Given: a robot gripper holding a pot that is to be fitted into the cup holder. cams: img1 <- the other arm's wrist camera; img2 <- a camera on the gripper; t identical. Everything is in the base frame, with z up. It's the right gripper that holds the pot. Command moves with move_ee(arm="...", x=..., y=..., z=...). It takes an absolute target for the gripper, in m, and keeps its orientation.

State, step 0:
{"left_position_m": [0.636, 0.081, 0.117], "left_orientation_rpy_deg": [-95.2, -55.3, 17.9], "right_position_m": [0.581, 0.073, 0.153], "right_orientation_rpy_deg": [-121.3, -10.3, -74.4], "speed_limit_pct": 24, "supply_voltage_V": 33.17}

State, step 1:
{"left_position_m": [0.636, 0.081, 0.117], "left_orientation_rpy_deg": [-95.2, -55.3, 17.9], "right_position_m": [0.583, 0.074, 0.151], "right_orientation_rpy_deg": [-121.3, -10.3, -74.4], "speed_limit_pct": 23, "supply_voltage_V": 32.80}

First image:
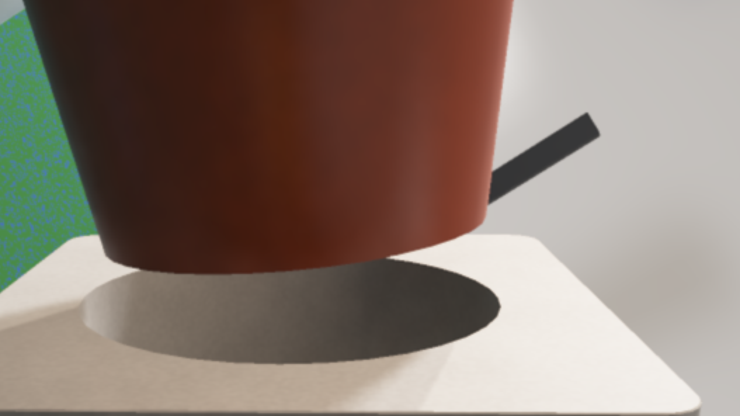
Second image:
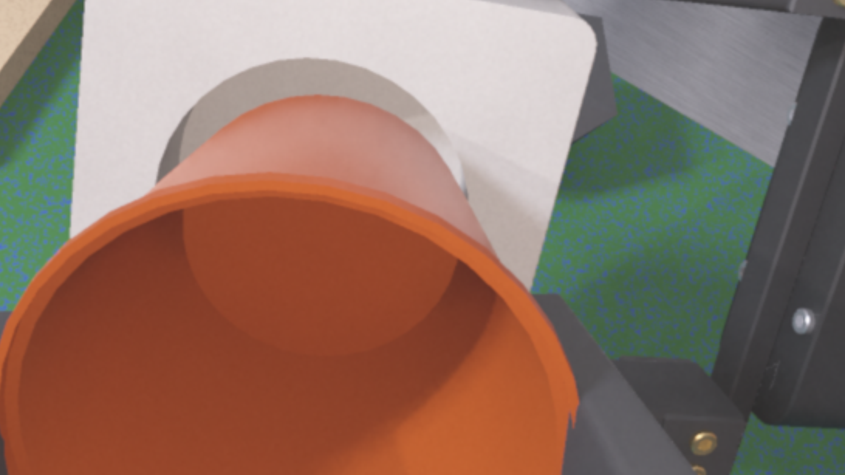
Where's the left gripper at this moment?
[0.636, 0.081, 0.117]
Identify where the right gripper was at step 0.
[0.581, 0.073, 0.153]
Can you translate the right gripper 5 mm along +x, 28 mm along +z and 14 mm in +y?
move_ee(arm="right", x=0.588, y=0.088, z=0.179)
